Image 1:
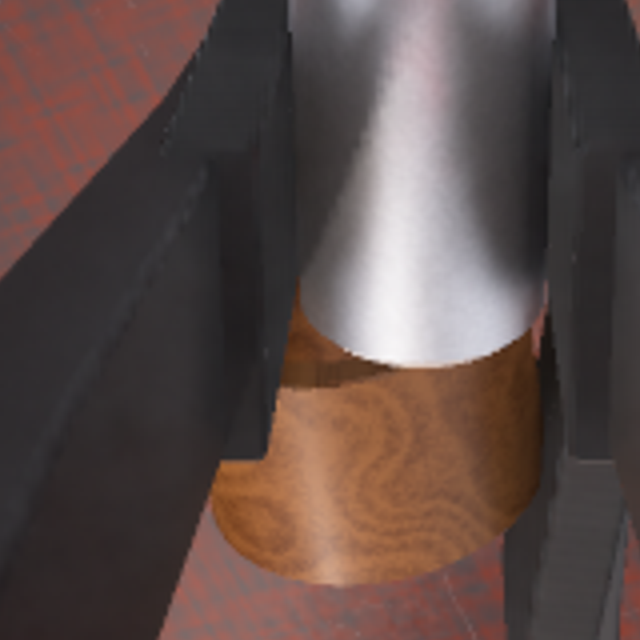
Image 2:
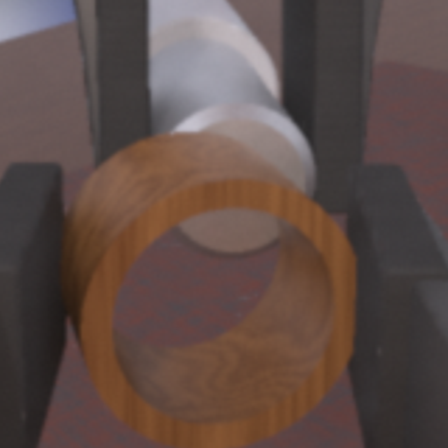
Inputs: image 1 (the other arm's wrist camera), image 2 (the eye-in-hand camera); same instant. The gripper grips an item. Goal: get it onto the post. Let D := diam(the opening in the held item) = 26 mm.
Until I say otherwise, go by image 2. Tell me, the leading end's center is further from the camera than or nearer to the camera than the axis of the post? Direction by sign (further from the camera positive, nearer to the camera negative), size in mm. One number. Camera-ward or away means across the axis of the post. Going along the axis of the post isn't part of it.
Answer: 5
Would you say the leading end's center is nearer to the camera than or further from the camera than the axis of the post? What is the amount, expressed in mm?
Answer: further, 5 mm
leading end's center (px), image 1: (345, 279)
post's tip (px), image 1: (422, 306)
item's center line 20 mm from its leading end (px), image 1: (377, 456)
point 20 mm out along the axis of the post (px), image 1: (423, 493)
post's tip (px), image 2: (236, 186)
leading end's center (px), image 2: (182, 253)
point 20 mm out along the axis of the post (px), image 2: (261, 240)
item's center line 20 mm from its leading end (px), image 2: (223, 315)
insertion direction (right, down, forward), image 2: [-0.13, -0.26, 0.96]
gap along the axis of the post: 2 mm
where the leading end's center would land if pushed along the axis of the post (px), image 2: (181, 247)
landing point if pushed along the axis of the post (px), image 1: (345, 257)
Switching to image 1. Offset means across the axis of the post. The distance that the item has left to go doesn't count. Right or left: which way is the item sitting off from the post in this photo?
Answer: left
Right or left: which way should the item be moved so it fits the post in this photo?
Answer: right
